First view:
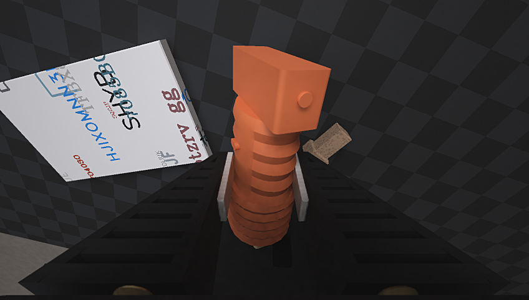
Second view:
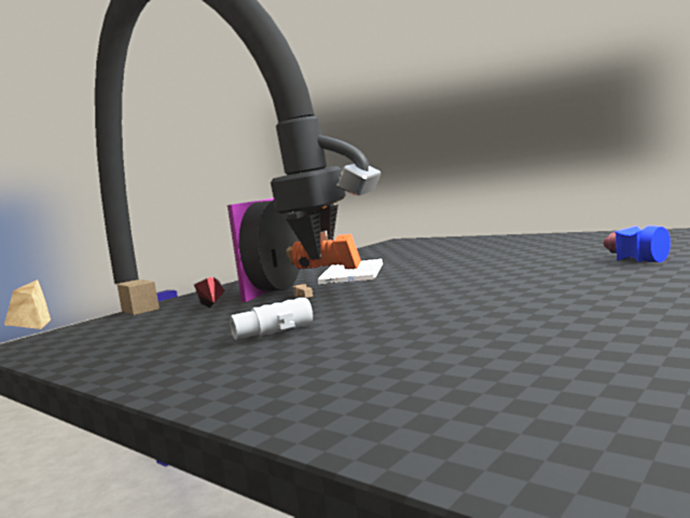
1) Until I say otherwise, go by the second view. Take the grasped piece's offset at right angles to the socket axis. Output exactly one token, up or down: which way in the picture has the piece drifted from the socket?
up
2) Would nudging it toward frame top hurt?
Yes
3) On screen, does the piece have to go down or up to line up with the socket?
Down
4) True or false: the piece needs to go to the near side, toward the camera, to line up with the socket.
True
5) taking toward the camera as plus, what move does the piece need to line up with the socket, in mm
+14 mm
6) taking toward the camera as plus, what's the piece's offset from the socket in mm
-14 mm
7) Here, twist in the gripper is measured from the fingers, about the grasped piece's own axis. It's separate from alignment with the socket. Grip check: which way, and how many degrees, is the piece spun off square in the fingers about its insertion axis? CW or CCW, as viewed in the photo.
CCW 22°
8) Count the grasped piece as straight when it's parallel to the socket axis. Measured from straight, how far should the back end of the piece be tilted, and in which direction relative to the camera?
4°, away from the camera
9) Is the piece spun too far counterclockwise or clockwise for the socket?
Counterclockwise
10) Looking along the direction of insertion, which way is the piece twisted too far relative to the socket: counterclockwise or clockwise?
counterclockwise
